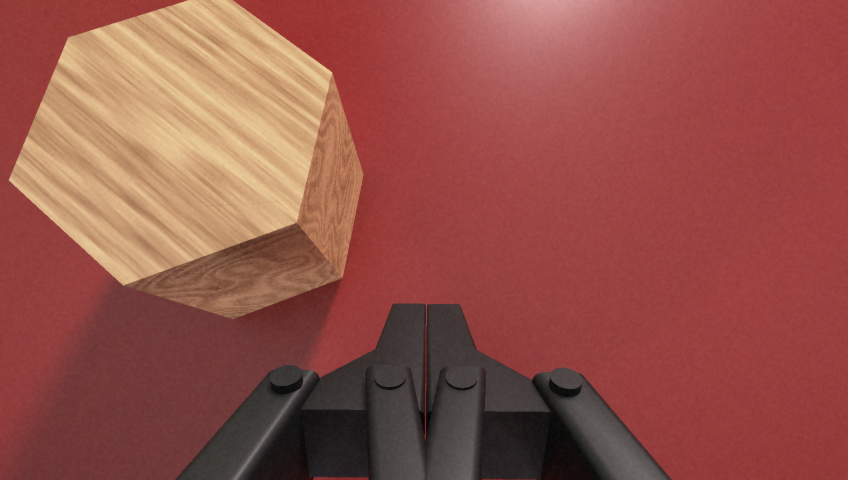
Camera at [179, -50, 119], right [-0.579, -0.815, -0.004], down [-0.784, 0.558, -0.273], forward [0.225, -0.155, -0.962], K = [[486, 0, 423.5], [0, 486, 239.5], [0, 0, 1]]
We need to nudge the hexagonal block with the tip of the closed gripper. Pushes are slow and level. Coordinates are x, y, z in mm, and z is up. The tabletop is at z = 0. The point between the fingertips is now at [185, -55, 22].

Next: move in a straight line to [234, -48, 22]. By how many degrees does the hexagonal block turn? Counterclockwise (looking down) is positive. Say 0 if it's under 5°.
11
